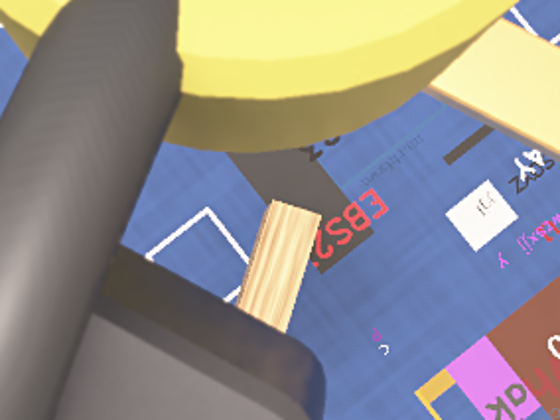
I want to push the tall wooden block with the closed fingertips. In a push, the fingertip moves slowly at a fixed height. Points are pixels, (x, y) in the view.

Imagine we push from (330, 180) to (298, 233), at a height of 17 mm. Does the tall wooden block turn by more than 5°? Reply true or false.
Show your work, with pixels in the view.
In the view, it goes mostly down.
The center of mass is at (268, 285).
The push's line passes through the center of mass.
Pushing down, through the center of mass, slides it with almost no turn.
Answer: false
